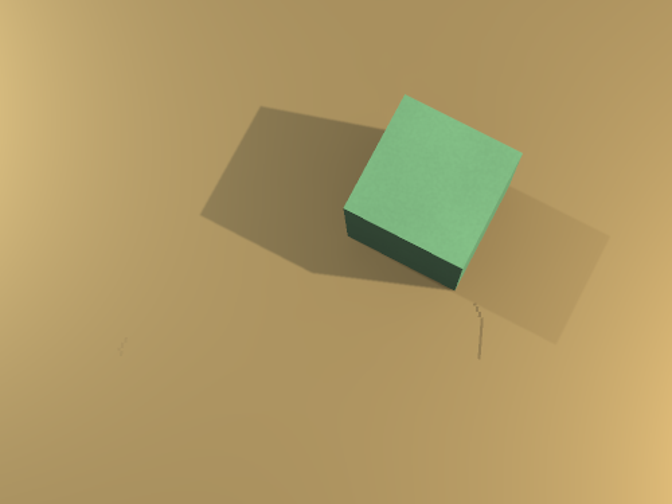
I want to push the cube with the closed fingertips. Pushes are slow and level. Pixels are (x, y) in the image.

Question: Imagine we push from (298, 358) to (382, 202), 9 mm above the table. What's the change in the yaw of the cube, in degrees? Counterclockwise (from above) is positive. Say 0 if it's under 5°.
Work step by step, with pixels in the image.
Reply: In the image, it goes mostly up.
The center of mass is at (430, 196). Projected to the push's height, it's at (430, 201).
The push's line passes left of the center of mass.
Pushing up, left of the center of mass, turns it clockwise.
Answer: -24
